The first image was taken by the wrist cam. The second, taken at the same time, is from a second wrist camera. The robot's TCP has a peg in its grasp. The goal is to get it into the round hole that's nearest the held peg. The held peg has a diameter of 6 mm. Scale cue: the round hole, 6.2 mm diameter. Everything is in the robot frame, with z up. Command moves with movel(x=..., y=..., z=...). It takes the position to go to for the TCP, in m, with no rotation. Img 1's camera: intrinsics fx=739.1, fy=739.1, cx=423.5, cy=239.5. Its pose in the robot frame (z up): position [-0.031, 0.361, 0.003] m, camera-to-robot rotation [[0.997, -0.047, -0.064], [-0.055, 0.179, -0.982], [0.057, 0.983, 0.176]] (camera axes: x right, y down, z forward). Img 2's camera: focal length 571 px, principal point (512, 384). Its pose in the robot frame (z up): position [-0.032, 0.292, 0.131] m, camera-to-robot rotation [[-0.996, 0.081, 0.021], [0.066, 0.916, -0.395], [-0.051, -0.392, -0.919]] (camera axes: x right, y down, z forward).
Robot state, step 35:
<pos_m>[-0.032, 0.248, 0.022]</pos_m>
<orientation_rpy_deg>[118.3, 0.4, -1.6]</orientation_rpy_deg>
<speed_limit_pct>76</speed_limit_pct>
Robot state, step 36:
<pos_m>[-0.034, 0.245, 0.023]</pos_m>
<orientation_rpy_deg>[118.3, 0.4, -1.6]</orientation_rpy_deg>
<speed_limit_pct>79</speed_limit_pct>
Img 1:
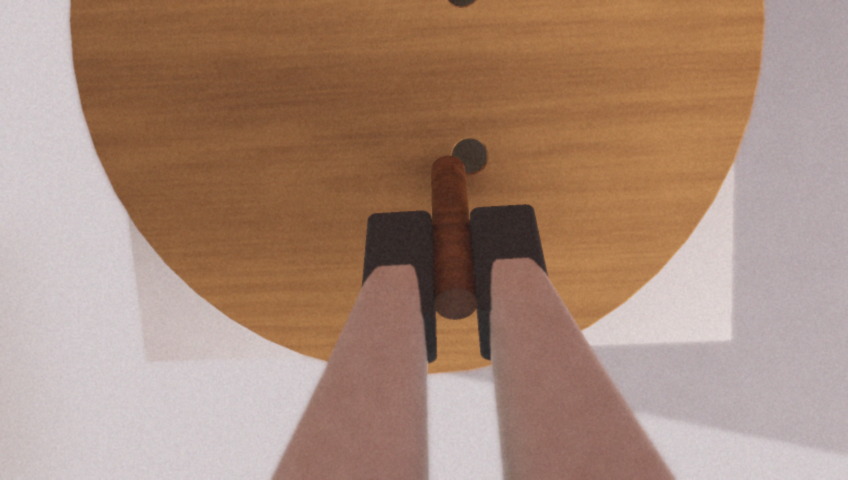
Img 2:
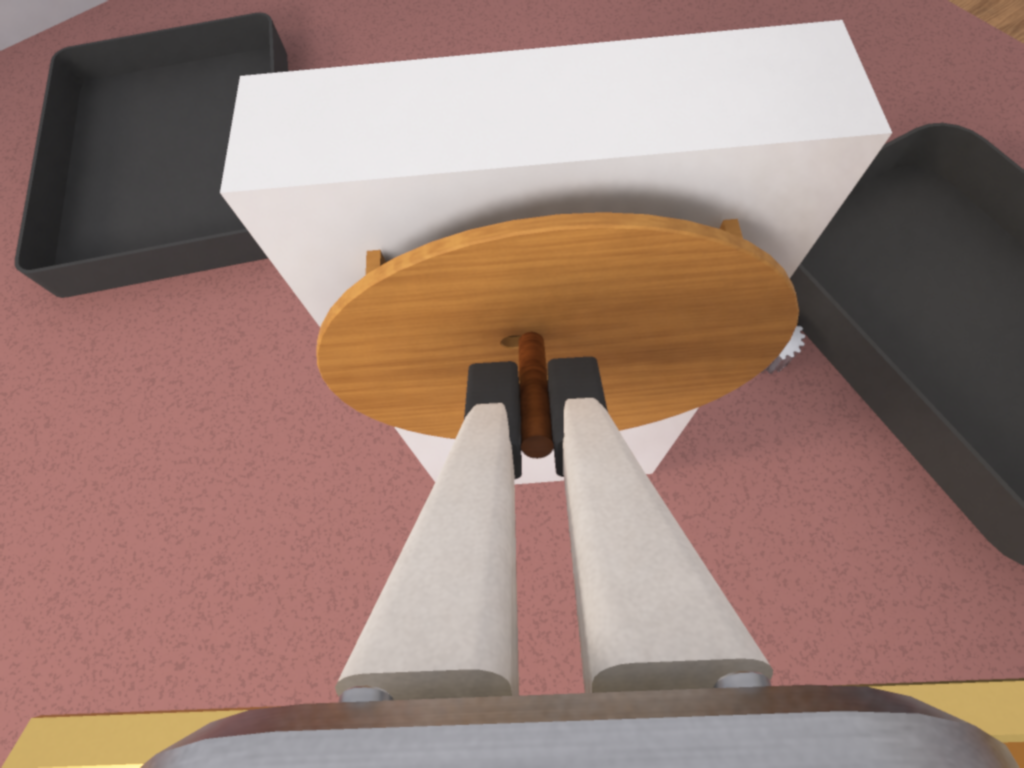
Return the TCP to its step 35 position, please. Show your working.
Now at [-0.034, 0.245, 0.023]
Move by [0.002, 0.003, -0.001]
x: -0.034 + 0.002 = -0.032
y: 0.245 + 0.003 = 0.248
z: 0.023 - 0.001 = 0.022
Answer: movel(x=-0.032, y=0.248, z=0.022)
